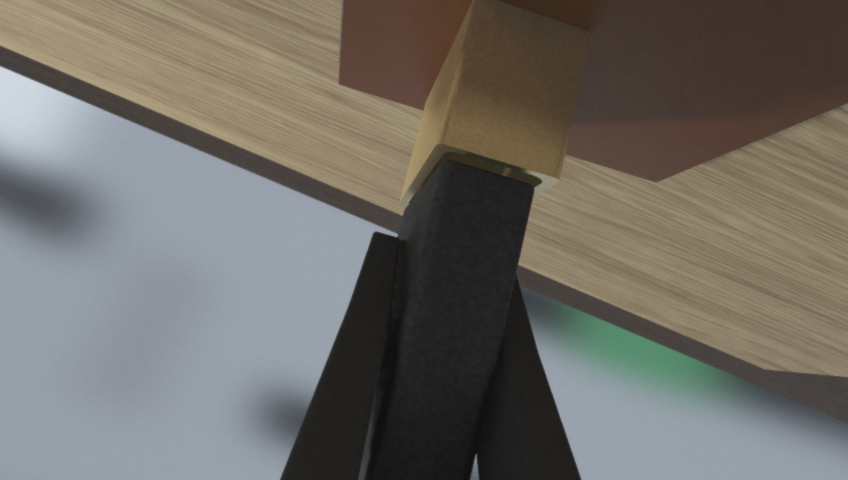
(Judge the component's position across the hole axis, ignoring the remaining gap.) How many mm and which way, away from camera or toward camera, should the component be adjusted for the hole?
3.7 mm away from the camera.
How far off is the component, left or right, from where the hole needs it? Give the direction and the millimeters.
0.9 mm left
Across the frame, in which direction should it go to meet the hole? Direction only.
right
